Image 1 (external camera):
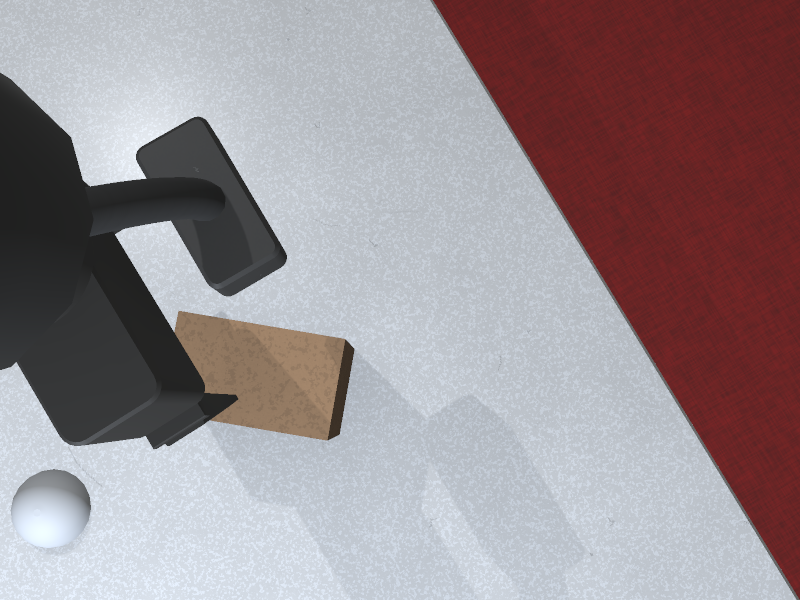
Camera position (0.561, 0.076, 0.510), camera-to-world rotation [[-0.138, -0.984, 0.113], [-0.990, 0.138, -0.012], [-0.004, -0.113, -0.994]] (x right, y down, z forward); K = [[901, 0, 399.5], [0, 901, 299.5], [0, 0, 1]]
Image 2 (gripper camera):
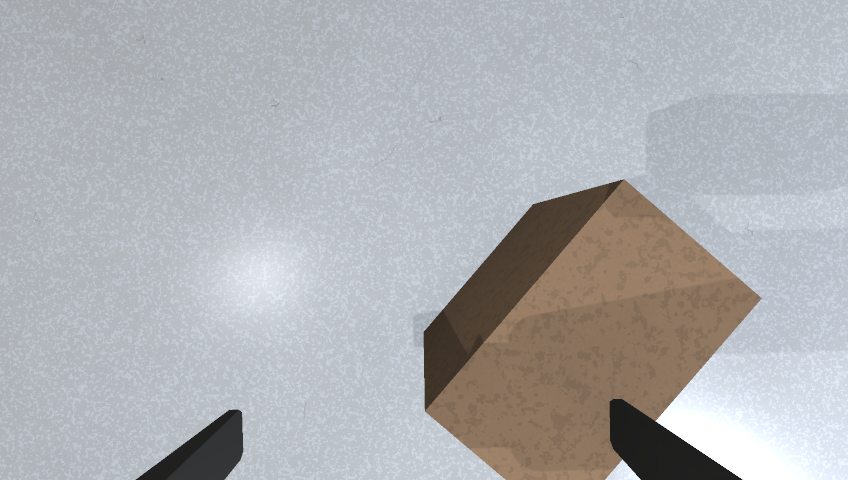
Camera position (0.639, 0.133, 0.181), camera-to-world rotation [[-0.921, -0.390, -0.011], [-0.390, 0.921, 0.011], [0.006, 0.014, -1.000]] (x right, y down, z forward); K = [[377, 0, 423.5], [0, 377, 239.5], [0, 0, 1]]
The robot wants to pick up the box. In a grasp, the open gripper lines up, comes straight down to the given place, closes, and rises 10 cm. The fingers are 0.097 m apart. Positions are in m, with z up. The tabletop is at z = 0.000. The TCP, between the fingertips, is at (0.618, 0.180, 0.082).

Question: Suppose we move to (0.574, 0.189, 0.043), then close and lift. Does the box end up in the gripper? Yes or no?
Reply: No

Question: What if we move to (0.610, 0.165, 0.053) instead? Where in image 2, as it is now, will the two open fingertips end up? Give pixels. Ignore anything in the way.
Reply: (321, 357) and (605, 350)

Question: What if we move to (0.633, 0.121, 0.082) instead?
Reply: (273, 202) and (643, 193)

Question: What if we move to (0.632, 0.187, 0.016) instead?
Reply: (278, 355) and (498, 349)

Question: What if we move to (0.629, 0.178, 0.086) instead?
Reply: (197, 415) and (579, 404)

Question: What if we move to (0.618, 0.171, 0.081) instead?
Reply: (257, 399) and (621, 389)

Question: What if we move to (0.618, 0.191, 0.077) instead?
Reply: (236, 459) and (584, 449)

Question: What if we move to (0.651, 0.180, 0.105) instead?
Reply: (40, 427) and (517, 413)
